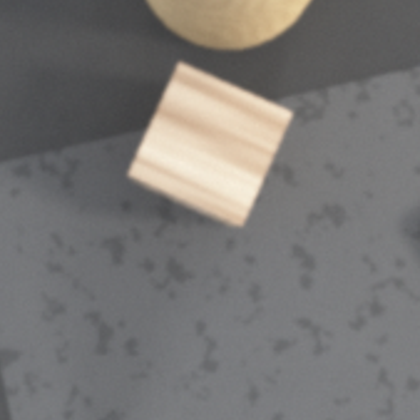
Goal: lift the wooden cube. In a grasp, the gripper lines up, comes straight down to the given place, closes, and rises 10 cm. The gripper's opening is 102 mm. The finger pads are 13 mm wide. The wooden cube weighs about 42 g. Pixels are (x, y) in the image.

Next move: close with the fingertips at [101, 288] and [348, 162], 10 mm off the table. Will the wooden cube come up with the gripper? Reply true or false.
false
